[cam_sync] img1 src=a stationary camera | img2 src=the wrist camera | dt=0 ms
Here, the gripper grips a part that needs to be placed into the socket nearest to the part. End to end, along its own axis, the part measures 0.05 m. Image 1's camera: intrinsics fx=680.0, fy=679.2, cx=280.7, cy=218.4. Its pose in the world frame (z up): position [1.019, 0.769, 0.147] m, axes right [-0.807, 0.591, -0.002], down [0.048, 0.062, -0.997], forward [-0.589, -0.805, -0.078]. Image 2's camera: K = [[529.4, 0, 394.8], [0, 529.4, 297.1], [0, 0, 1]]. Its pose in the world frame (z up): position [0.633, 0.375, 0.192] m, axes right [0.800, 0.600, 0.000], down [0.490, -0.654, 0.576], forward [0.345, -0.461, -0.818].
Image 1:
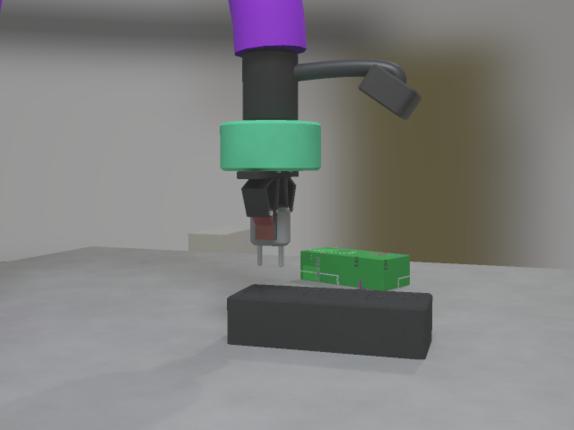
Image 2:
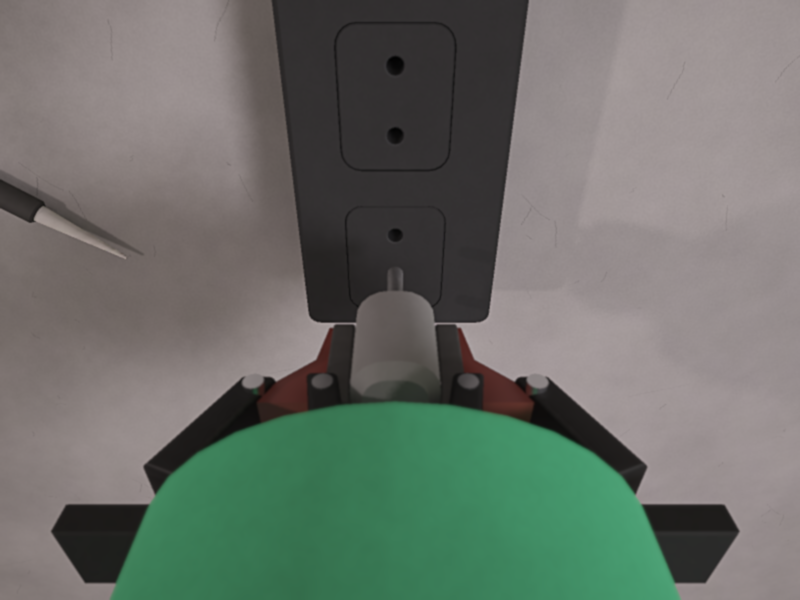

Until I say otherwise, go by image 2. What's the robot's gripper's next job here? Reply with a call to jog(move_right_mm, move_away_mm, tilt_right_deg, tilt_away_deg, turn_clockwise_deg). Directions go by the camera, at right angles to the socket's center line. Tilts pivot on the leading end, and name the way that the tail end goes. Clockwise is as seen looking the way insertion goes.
jog(0.0, 0.0, 0, 0, 0)
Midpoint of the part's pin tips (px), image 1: (270, 265)
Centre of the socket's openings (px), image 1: (270, 291)
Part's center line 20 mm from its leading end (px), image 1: (270, 242)
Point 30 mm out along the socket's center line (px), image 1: (270, 256)
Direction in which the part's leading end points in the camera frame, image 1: [0.00, 1.00, 0.08]
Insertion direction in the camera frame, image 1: [0.00, 1.00, 0.08]
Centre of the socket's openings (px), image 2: (395, 260)
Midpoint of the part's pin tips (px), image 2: (395, 298)
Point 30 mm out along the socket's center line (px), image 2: (395, 314)
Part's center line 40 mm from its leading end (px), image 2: (395, 395)
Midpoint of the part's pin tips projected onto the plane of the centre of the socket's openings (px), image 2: (395, 260)
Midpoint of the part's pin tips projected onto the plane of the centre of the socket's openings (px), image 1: (270, 291)
